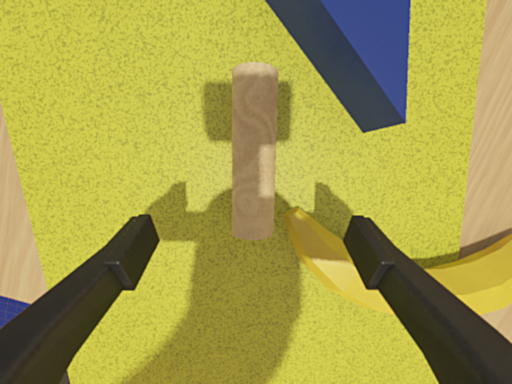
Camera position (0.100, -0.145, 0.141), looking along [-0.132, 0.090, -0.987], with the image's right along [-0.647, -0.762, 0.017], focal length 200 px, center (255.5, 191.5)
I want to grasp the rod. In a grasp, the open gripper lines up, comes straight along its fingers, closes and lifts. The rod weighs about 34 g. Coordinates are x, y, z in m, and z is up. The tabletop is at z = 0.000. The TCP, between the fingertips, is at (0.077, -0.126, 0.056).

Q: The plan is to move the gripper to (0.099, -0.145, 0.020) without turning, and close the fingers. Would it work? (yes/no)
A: yes

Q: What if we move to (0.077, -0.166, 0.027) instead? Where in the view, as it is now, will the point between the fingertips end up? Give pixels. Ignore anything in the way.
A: (306, 165)

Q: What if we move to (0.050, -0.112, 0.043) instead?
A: (265, 273)

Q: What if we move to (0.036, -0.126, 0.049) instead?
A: (306, 284)

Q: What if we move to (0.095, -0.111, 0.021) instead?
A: (216, 202)

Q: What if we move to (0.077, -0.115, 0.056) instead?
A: (233, 243)

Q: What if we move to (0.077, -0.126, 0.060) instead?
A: (252, 231)
